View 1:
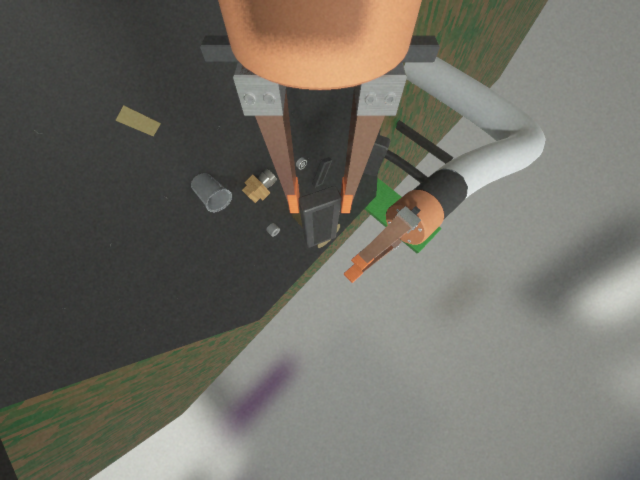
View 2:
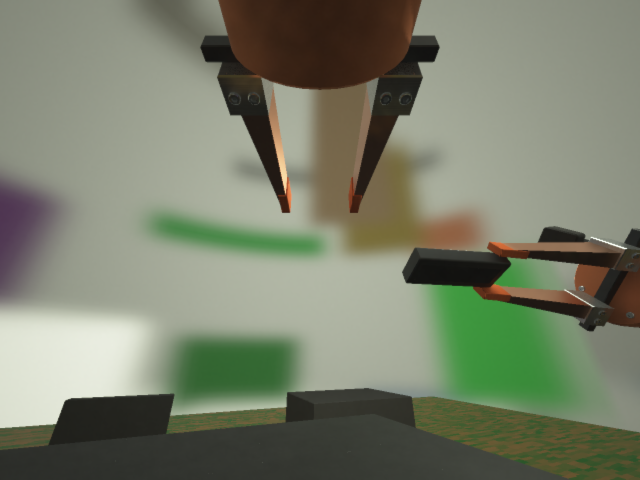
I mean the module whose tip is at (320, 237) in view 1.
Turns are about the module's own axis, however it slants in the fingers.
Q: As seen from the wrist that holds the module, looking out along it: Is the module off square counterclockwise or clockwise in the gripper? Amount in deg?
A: 22° counterclockwise
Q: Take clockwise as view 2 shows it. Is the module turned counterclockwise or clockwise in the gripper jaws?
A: clockwise
